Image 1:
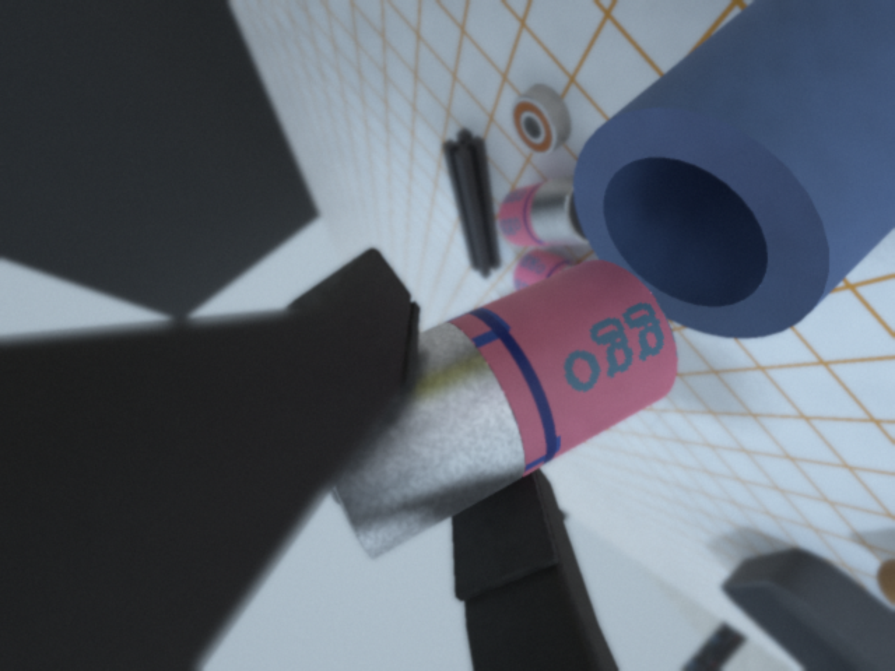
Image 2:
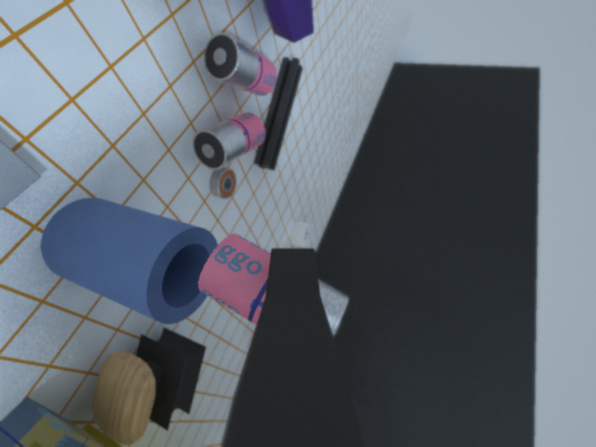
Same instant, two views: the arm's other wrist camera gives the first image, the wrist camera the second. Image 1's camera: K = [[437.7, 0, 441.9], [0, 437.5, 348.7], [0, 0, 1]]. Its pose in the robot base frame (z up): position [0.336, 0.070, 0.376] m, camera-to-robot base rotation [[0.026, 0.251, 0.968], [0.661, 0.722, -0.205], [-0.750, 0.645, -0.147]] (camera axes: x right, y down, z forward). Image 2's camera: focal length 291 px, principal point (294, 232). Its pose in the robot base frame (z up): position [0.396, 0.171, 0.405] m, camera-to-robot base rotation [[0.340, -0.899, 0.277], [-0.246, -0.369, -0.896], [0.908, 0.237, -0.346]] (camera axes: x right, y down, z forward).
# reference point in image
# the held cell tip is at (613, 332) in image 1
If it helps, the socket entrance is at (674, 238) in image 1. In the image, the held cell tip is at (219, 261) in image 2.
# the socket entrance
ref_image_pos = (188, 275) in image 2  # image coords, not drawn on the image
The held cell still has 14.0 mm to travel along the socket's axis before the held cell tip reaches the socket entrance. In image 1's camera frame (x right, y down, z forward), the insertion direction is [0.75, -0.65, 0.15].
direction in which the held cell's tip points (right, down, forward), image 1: [0.88, -0.39, 0.25]
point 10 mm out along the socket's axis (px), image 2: (207, 282)
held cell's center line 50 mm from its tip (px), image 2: (332, 328)
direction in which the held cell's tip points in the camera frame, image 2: [-0.87, -0.47, 0.16]
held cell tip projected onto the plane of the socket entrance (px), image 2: (191, 252)
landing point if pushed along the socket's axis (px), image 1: (669, 281)
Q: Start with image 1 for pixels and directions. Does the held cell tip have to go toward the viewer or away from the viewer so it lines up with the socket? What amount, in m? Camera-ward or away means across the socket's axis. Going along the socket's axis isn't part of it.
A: toward, 0.0087 m
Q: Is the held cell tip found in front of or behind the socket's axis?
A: behind
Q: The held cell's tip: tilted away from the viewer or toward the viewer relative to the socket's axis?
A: away
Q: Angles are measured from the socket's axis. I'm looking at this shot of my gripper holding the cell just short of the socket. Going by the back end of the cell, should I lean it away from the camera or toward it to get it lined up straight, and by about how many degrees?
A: Away from the camera, 10°
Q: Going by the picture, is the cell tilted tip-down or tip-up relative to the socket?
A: tip-down
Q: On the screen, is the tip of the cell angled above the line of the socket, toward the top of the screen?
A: No
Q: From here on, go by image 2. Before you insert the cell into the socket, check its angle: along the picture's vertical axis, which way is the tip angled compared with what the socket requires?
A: Up
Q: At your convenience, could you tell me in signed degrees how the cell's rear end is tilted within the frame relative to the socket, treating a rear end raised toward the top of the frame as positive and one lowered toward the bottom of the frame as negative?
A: -11°
